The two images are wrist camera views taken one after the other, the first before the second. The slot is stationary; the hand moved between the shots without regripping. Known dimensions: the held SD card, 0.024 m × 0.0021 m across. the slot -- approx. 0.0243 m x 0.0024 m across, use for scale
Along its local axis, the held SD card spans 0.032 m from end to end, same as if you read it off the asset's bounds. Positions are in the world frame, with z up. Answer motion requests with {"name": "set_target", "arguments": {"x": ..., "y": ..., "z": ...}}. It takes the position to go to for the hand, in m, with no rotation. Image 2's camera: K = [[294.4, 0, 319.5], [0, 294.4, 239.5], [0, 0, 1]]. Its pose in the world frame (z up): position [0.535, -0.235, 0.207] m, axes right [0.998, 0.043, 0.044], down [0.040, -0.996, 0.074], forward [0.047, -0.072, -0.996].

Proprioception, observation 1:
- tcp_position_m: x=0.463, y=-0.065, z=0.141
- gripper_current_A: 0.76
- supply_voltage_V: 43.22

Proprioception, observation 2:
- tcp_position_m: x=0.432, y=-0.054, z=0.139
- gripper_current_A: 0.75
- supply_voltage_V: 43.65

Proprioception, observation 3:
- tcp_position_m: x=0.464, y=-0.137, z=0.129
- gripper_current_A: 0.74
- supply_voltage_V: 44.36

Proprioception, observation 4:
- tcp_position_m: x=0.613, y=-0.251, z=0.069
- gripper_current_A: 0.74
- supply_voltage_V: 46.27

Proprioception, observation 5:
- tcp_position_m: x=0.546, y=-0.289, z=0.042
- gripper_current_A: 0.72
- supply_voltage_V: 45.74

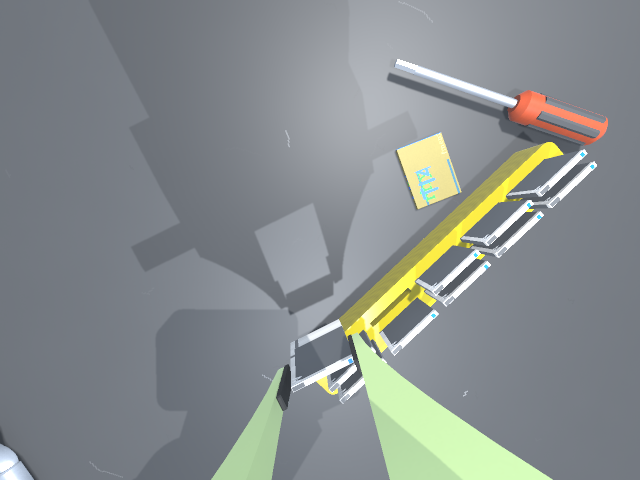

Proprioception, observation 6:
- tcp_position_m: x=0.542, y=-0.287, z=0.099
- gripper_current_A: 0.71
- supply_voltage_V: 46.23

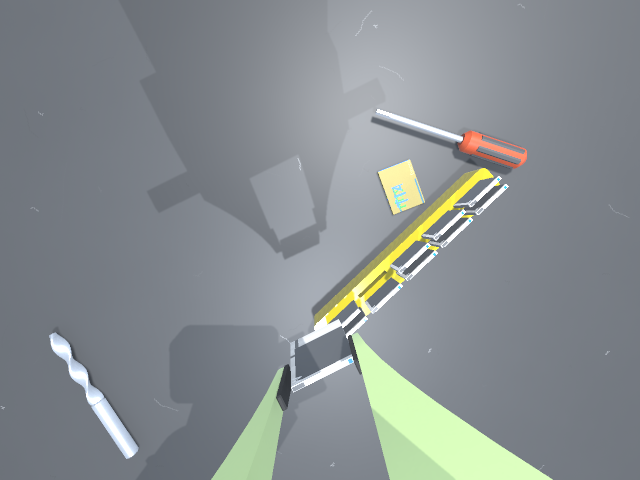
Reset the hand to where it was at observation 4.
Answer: {"name": "set_target", "arguments": {"x": 0.613, "y": -0.251, "z": 0.069}}
